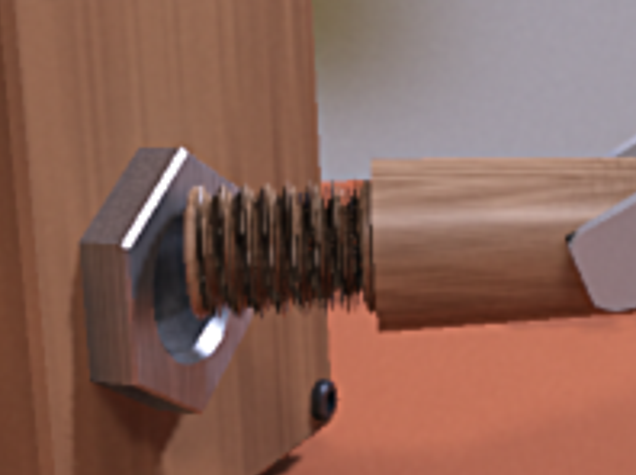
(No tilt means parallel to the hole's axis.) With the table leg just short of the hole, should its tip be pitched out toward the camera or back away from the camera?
Back away from the camera
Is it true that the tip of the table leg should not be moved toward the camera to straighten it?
Yes
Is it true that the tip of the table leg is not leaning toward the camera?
No
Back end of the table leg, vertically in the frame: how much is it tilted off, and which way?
7°, up
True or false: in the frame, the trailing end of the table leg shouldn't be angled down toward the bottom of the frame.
False
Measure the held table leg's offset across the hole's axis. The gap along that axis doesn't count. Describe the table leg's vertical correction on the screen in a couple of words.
Move it down
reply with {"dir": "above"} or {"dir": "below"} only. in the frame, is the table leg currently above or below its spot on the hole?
{"dir": "above"}
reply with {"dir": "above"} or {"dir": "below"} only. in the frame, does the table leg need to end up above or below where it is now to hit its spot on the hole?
{"dir": "below"}
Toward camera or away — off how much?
6.2 mm toward the camera.
